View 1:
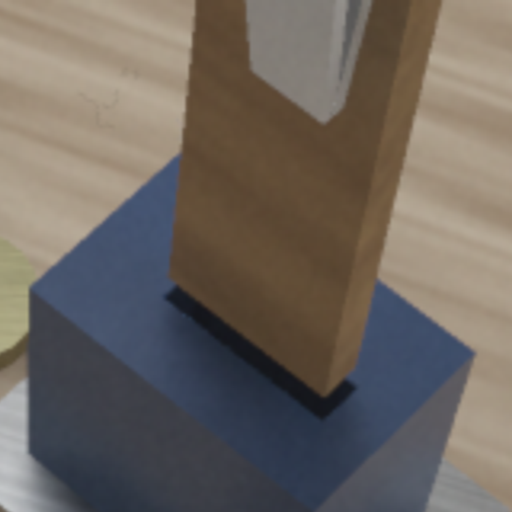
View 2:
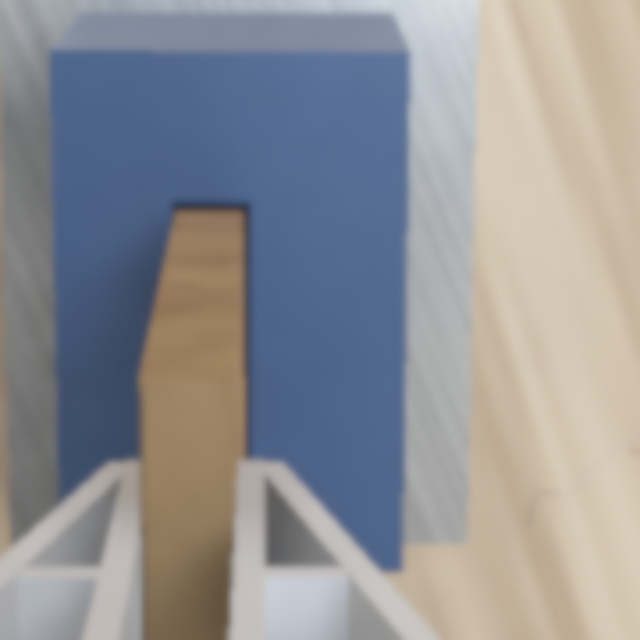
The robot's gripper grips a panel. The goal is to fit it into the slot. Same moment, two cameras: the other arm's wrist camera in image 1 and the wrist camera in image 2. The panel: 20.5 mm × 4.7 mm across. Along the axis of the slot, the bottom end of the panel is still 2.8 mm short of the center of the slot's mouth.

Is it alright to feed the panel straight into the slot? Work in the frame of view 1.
Yes. It's lined up and straight, so guide it straight in.
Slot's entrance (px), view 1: [259, 341]
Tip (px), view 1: [260, 323]
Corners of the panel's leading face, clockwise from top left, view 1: [167, 278], [199, 250], [355, 368], [324, 398]
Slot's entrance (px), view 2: [211, 349]
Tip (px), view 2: [210, 354]
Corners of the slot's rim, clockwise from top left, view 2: [173, 204], [248, 204], [248, 490], [176, 490]
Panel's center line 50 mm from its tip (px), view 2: [190, 546]
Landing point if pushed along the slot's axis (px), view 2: [211, 346]
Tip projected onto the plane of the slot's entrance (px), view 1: [258, 340]

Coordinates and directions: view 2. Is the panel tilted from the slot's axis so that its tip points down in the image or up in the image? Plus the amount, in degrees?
Down, 0.2°
